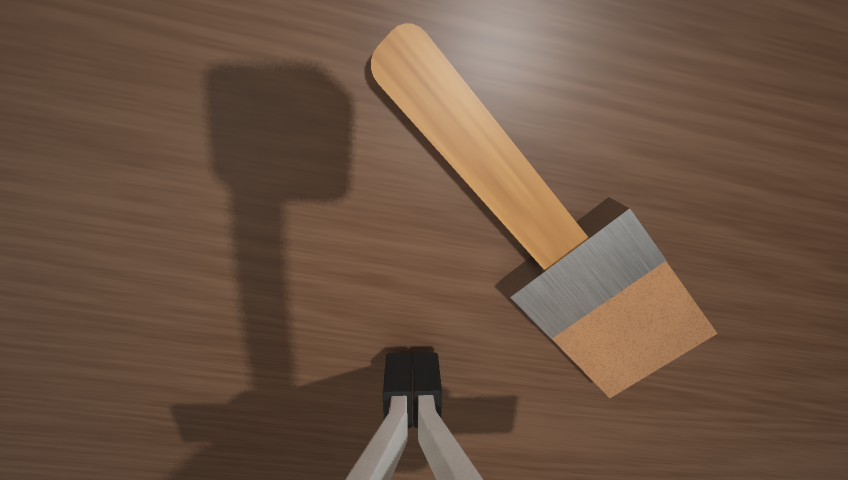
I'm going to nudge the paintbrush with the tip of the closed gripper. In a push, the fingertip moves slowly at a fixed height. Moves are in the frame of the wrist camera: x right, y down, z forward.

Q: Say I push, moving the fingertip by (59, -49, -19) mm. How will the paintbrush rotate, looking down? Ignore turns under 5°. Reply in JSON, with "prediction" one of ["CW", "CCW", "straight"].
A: {"prediction": "straight"}
